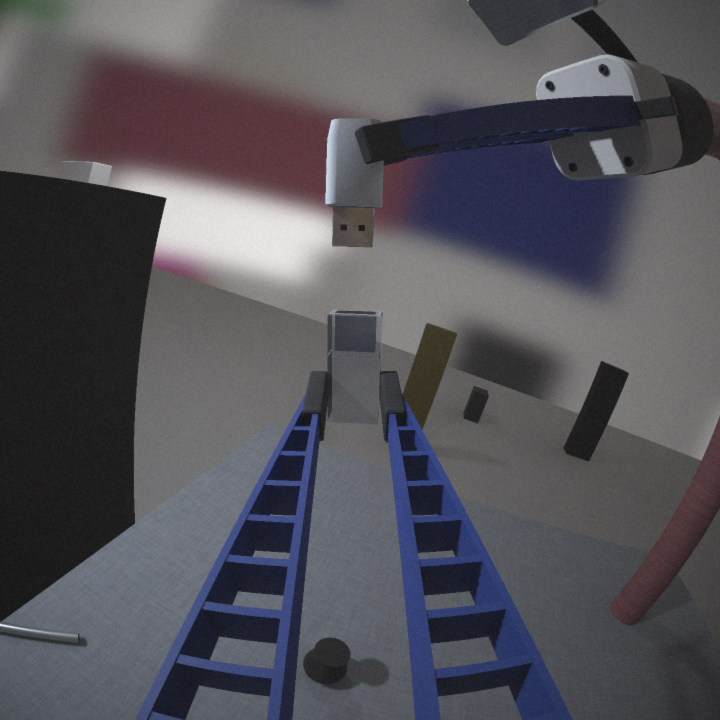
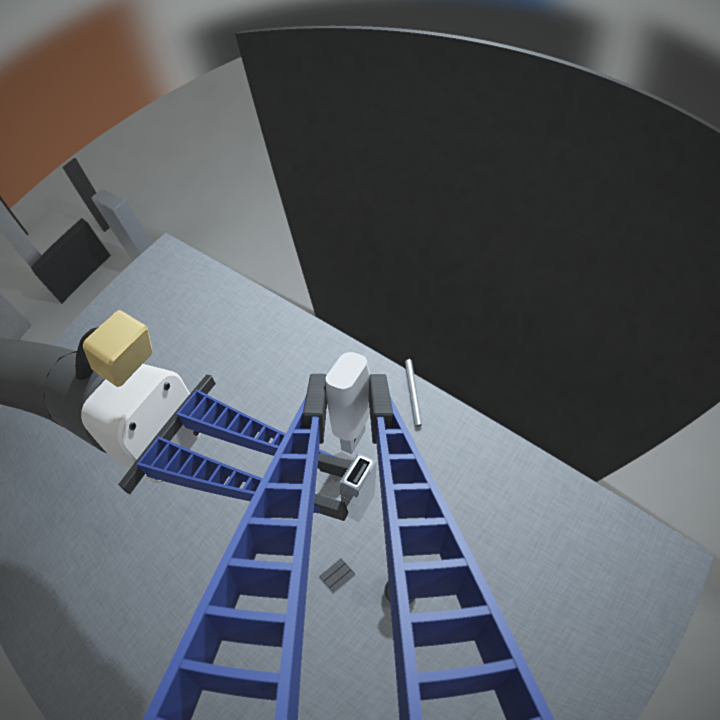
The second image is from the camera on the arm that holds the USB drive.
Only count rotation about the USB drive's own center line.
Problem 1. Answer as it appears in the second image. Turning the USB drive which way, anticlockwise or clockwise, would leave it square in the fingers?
anticlockwise

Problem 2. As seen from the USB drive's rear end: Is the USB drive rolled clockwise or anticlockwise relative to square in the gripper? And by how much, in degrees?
27.3° clockwise

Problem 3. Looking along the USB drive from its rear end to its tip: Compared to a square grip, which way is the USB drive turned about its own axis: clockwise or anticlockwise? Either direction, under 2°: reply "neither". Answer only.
clockwise
